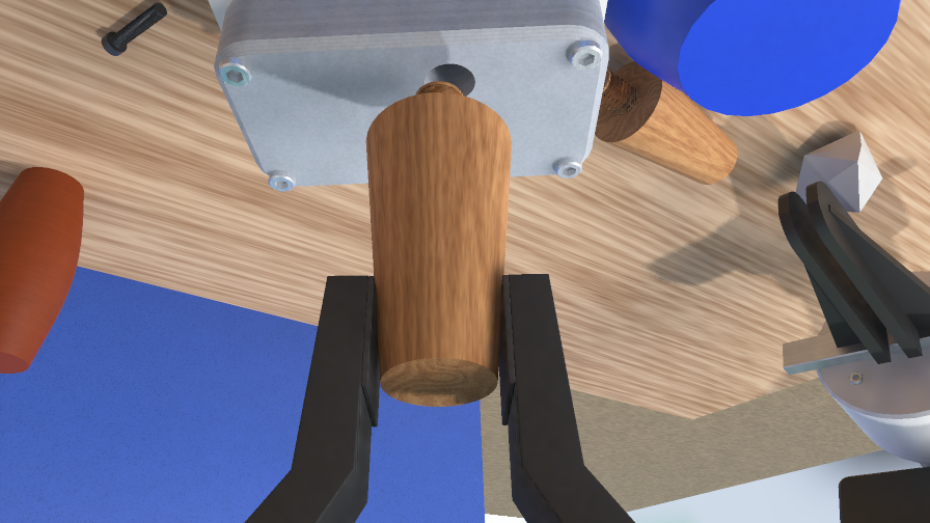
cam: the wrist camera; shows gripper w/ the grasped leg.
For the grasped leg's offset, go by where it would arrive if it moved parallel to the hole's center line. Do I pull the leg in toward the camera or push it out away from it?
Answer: Push it out away from the camera, 3.7 mm.
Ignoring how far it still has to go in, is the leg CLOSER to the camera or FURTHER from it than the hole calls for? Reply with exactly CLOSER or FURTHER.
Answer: CLOSER
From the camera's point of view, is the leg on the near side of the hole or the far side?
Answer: The near side.
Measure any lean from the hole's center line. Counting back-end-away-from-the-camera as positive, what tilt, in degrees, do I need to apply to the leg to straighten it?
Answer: 3 degrees
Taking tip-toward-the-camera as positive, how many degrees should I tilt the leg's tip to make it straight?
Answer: 3 degrees
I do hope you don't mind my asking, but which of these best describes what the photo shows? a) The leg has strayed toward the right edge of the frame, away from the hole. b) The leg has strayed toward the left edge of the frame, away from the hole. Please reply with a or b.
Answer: b
